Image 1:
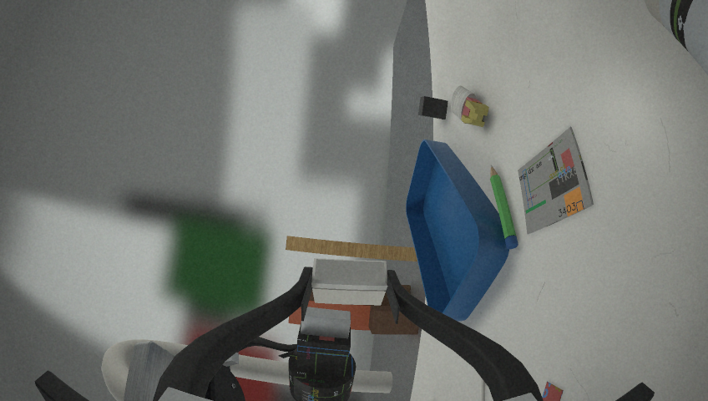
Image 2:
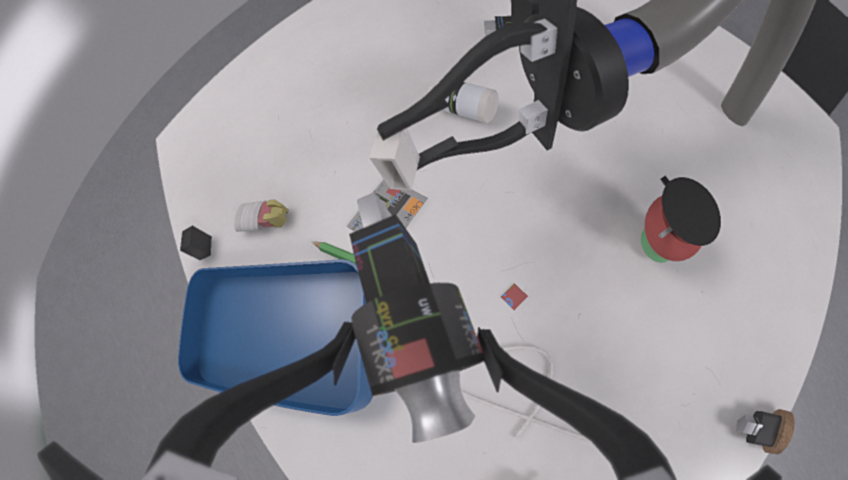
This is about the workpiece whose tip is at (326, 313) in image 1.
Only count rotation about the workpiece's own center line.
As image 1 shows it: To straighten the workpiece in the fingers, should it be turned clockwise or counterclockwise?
Counterclockwise

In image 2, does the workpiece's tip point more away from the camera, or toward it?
Away
